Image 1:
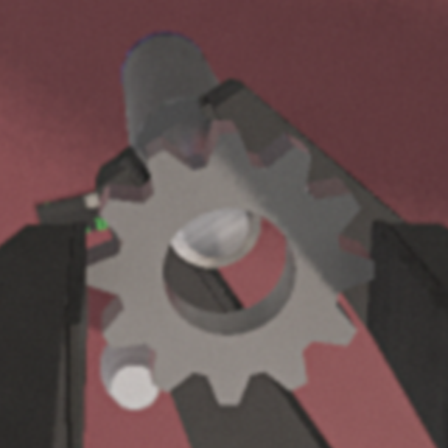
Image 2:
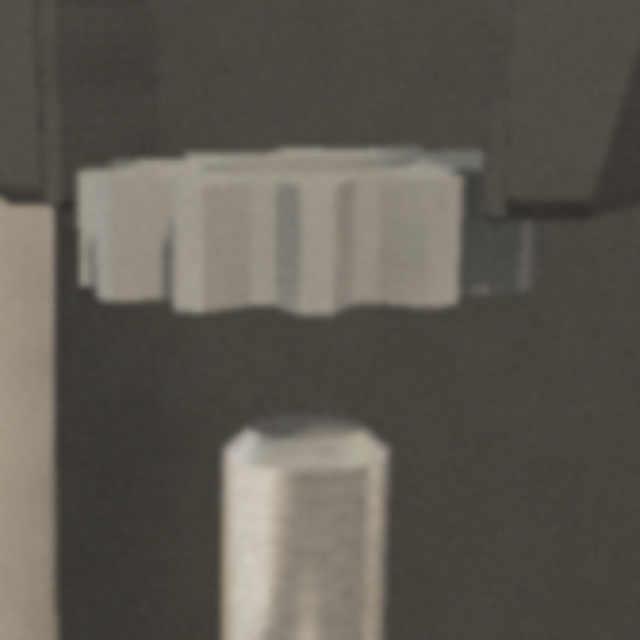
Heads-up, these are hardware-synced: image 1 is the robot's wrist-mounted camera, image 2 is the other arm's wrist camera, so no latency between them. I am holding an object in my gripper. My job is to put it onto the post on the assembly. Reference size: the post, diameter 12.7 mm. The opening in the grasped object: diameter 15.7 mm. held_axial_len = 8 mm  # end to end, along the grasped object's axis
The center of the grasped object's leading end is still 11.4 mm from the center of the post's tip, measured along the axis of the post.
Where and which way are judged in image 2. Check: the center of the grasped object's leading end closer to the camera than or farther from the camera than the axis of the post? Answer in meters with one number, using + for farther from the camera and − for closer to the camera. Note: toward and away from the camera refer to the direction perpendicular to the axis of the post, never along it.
-0.0004
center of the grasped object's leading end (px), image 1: [222, 253]
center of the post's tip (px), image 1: [214, 226]
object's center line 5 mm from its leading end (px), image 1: [226, 265]
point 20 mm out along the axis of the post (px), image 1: [229, 269]
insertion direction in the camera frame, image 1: [0.08, -0.26, 0.96]
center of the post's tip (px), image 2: [306, 426]
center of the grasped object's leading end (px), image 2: [305, 278]
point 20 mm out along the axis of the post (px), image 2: [310, 159]
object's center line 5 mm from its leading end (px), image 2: [307, 210]
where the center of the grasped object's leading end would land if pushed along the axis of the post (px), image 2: [303, 427]
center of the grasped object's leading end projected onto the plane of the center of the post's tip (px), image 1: [214, 229]
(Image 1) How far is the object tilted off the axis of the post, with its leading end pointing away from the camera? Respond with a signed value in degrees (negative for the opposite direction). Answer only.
0
